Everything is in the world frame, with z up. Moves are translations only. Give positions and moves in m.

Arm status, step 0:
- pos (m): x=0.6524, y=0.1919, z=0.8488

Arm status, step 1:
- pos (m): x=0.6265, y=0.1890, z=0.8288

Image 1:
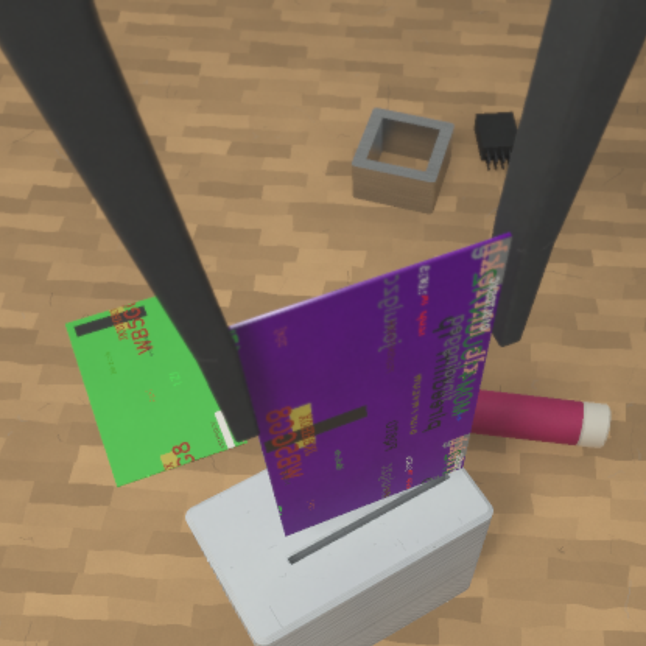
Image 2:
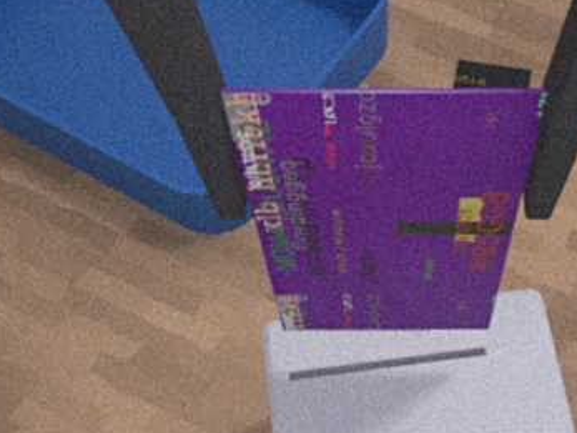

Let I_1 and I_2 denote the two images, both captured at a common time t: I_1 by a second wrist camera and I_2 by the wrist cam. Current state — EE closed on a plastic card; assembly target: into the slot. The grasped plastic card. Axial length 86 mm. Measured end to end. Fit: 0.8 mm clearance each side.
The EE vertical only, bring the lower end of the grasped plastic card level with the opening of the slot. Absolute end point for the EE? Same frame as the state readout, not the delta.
x=0.6265, y=0.1890, z=0.8138

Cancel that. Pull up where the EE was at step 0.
x=0.6524, y=0.1919, z=0.8488
